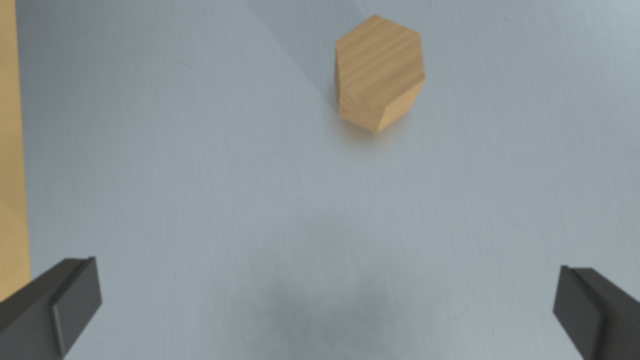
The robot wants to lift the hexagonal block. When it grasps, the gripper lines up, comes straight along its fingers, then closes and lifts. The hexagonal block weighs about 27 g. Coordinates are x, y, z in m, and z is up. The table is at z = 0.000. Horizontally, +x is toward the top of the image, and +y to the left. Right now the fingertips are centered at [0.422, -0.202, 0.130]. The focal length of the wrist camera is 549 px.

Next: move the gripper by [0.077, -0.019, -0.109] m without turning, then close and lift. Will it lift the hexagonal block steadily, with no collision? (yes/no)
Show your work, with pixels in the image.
Open fingertips: [251, 101] and [486, 105]
Their height above the table: 0.021 m
Way in: clear.
The fingers overlap it by 0.023 m from their tips.
Width at the pads: 0.034 m
Once gripped, the pads press on it head-on.
Weight: about 27 g
Center of mass: [375, 77]
The pads can hold that.
Answer: yes

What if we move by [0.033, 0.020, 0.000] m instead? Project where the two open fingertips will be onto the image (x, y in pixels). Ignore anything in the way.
[25, 139] and [460, 145]

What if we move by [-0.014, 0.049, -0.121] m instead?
[99, 308] and [334, 312]

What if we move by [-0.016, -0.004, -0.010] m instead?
[129, 344] and [561, 353]

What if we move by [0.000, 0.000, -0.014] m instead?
[122, 278] and [533, 286]
